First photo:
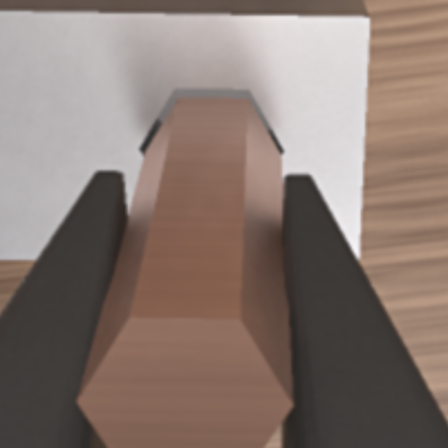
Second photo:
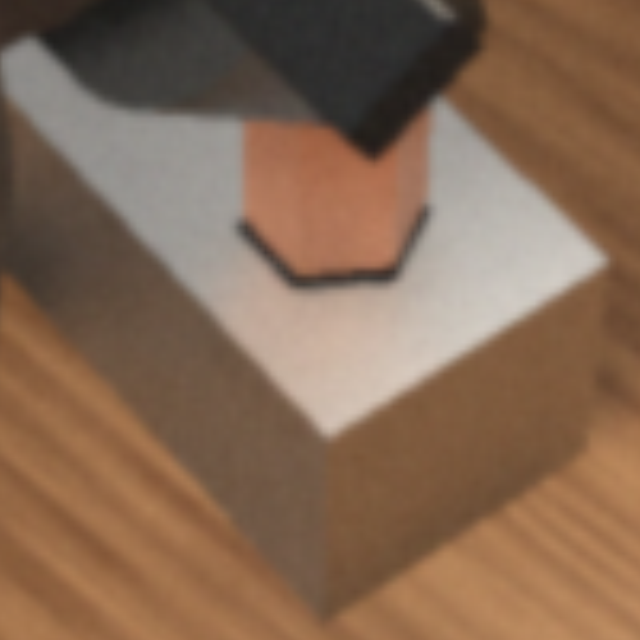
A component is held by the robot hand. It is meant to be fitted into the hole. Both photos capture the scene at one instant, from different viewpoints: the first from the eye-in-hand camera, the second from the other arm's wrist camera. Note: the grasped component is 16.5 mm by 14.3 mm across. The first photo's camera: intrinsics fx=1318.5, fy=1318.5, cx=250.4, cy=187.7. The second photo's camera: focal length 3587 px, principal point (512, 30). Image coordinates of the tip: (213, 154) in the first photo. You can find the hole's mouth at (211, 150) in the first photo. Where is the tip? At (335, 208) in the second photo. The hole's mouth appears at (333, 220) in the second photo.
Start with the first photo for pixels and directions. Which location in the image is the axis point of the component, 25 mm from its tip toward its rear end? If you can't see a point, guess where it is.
(204, 229)

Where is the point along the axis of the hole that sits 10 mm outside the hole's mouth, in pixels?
(208, 176)

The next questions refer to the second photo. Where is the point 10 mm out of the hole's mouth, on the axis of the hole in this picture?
(335, 148)

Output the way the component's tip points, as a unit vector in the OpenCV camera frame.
[-0.05, 0.67, 0.74]

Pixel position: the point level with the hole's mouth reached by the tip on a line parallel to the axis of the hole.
(335, 221)

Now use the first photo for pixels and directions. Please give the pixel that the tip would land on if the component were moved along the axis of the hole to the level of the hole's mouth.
(213, 150)

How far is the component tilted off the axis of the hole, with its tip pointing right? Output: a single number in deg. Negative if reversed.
0

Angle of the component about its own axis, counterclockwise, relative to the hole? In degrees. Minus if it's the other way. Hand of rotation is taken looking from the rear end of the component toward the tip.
0

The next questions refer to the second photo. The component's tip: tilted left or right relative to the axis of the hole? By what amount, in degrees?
0°
